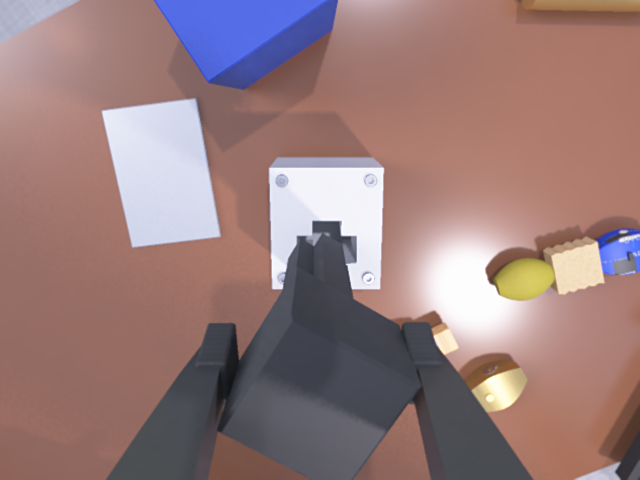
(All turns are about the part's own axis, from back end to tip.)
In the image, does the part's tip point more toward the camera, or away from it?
Away

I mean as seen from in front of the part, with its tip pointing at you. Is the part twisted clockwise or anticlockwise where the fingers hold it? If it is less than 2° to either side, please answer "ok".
Anticlockwise

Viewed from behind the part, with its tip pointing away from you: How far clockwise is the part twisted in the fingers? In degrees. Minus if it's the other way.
31
